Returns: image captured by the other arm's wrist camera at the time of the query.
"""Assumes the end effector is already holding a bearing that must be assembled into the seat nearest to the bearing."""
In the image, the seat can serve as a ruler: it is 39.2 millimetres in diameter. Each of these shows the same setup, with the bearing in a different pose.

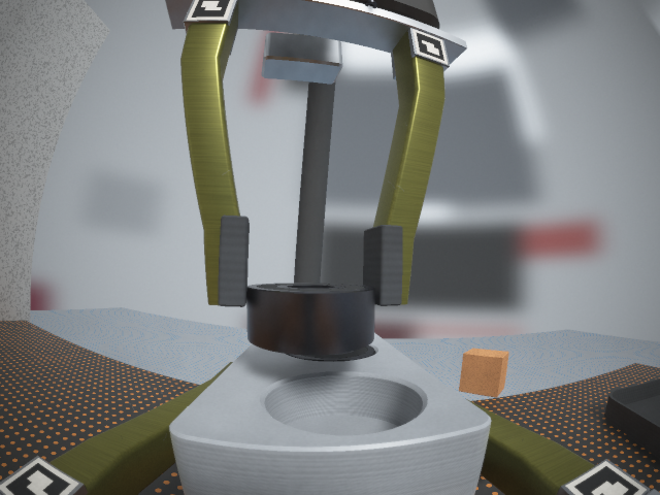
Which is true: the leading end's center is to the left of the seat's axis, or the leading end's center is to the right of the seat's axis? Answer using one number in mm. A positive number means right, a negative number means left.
-9.1
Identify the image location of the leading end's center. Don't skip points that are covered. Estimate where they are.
x=310, y=336
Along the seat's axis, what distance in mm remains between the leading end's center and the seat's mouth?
12.1 mm

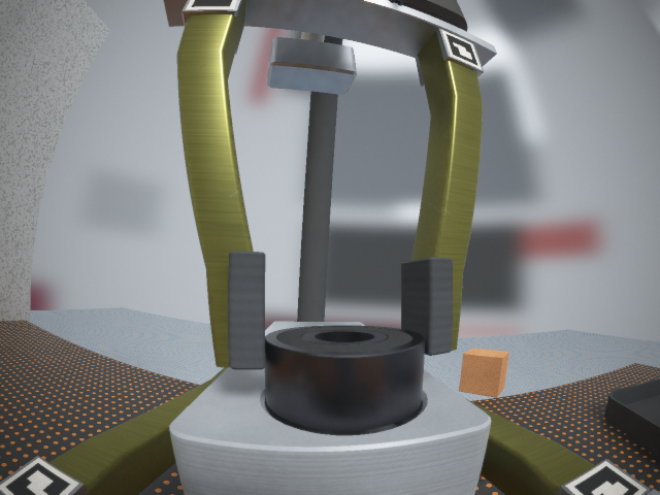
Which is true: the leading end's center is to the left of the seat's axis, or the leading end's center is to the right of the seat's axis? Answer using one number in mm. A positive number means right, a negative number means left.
0.0
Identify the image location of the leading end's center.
x=343, y=394
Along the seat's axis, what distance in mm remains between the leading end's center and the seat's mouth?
0.1 mm

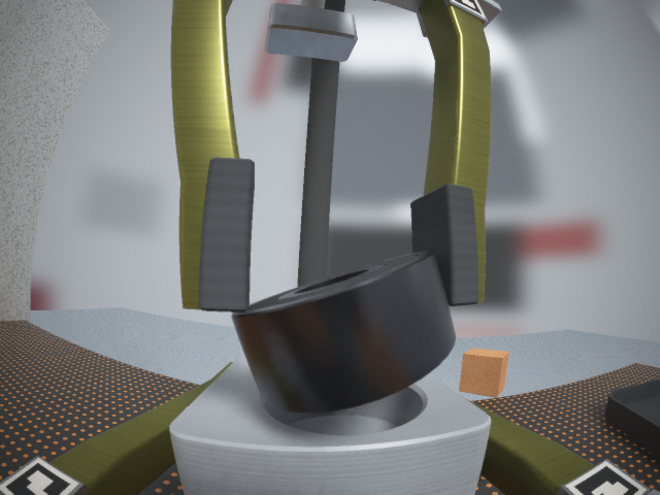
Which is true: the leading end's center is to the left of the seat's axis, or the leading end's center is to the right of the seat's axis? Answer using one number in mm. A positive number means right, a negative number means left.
+2.4
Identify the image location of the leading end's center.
x=355, y=356
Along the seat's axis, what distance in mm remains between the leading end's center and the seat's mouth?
14.1 mm

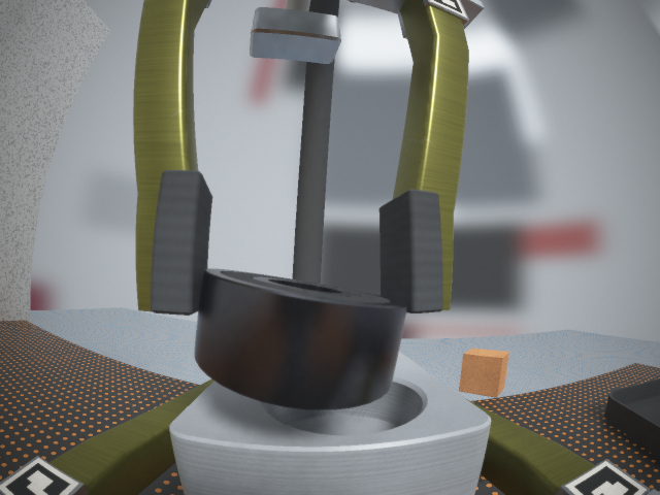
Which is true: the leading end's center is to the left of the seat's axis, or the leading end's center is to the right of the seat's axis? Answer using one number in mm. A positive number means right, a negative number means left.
-10.9
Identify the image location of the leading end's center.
x=293, y=362
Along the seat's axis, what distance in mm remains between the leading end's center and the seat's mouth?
12.6 mm

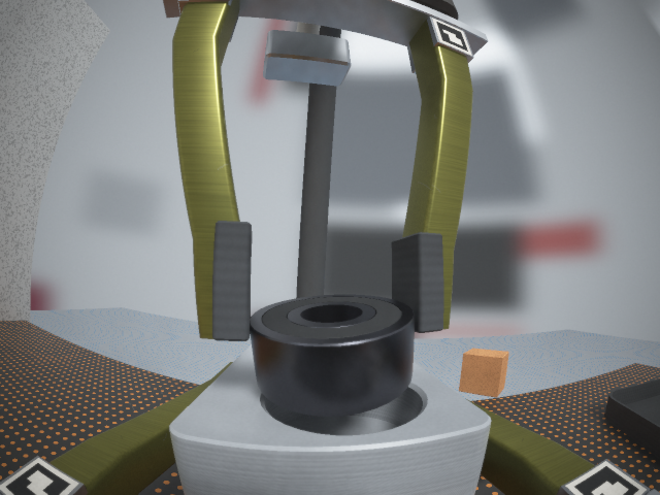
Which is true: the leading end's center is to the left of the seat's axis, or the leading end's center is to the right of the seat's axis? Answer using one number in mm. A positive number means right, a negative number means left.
-2.4
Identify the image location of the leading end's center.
x=334, y=370
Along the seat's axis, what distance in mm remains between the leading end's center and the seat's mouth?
6.4 mm

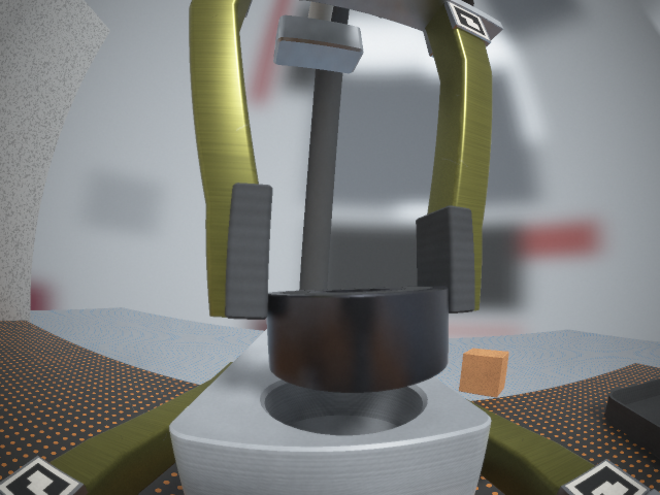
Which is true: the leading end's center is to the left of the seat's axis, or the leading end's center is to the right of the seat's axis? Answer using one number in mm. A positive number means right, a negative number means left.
+3.3
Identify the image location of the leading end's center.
x=358, y=359
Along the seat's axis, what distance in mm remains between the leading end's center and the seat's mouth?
11.5 mm

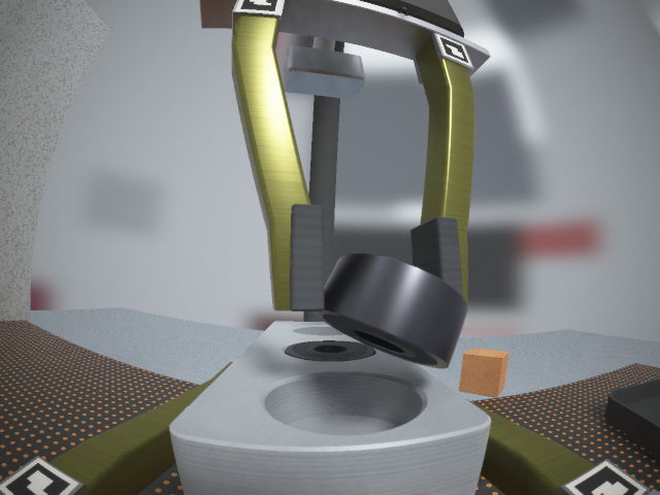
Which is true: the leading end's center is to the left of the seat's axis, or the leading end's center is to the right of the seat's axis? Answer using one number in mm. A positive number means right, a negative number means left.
+8.6
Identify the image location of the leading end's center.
x=378, y=342
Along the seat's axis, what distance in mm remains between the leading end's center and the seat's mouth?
13.0 mm
